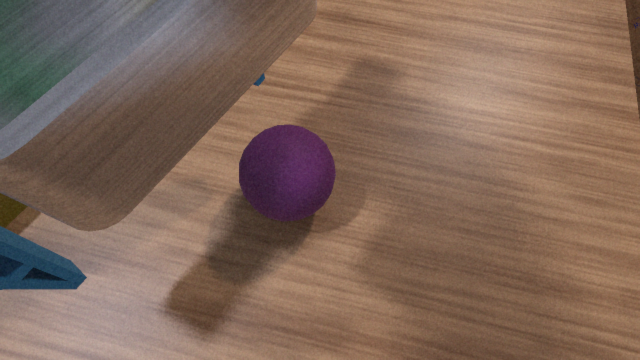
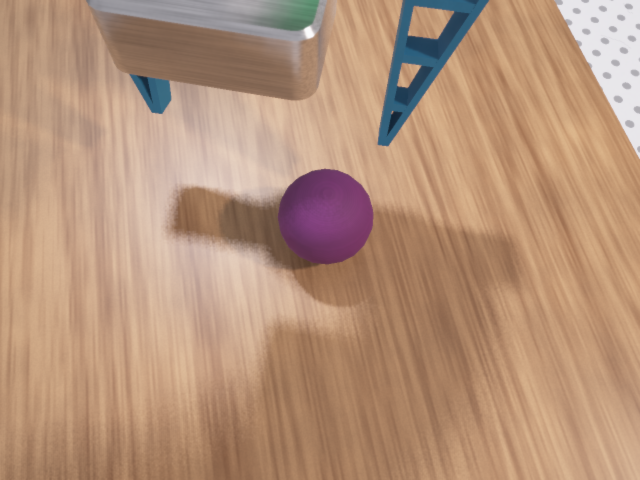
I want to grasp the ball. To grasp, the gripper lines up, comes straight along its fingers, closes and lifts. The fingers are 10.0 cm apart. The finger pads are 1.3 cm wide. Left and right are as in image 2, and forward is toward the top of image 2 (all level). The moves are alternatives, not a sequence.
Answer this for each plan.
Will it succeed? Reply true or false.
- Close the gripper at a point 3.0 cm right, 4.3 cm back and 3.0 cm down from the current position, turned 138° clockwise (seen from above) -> true
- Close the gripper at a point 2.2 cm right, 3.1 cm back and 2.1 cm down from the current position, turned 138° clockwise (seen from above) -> true
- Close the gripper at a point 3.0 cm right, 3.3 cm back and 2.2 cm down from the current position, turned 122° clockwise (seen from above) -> true
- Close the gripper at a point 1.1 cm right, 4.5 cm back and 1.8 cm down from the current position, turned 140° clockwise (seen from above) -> true
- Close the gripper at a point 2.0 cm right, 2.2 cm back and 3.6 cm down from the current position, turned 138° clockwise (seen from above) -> true
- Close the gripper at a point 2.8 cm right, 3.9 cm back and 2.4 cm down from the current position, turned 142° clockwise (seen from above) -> true
